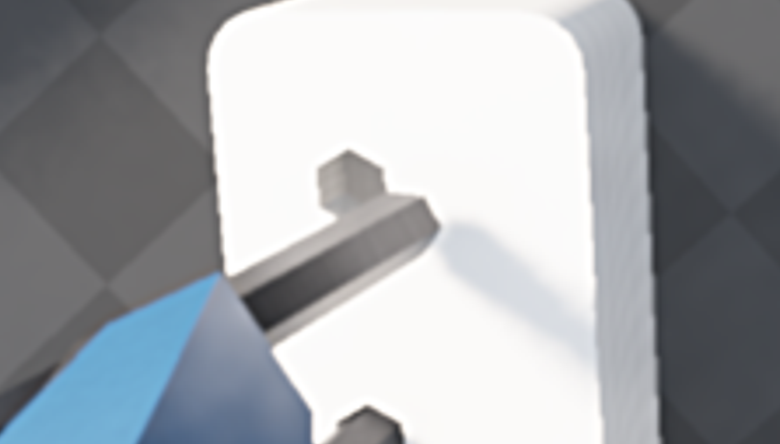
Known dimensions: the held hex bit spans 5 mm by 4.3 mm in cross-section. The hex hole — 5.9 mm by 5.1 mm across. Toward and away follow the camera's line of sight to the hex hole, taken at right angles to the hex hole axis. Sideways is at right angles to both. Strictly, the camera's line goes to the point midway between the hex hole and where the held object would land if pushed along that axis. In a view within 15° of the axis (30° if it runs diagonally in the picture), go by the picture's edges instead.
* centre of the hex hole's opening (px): (351, 187)
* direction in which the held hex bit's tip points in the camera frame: [0.09, -0.25, 0.96]
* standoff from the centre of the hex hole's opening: 2.9 mm
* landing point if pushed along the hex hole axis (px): (421, 214)
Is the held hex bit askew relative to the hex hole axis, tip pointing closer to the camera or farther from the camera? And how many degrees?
1 degree closer
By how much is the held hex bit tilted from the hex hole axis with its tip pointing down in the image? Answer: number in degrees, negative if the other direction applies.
1
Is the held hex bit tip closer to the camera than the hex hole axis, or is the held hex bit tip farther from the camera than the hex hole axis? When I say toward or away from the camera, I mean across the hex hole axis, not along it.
closer
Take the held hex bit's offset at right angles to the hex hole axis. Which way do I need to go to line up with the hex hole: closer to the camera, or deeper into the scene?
Deeper into the scene.
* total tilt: 2 degrees
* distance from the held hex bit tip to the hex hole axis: 5.1 mm
